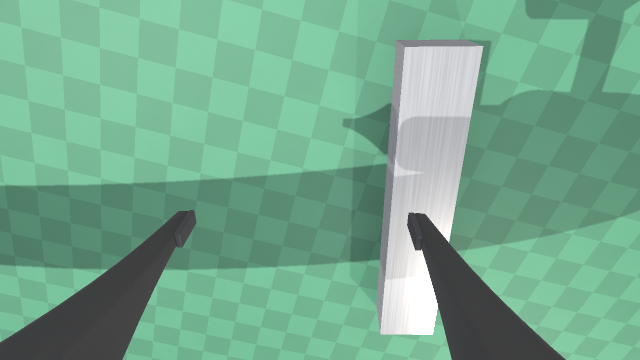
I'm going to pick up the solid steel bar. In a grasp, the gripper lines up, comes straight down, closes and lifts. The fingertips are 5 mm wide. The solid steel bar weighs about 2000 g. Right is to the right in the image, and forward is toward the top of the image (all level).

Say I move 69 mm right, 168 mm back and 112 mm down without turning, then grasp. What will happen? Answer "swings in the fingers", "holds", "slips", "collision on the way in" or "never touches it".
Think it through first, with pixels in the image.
Open fingertips: (354, 318) and (445, 319)
Their height above the table: 15 mm
Way in: clear.
The fingers overlap it by 15 mm from their tips.
Width at the pads: 40 mm
Once gripped, the pads press on it head-on.
Weight: about 2000 g
Center of mass: (416, 207), 106 mm horizontally from the middle of where it's gripped
That's more twist than the pads can resist.
Answer: swings in the fingers

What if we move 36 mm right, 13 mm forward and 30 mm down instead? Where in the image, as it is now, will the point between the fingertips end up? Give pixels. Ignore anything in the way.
(394, 150)

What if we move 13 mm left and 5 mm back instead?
(264, 228)

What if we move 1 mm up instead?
(300, 218)

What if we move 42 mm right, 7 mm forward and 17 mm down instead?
(414, 178)

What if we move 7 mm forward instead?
(300, 200)

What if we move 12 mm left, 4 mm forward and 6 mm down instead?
(268, 197)
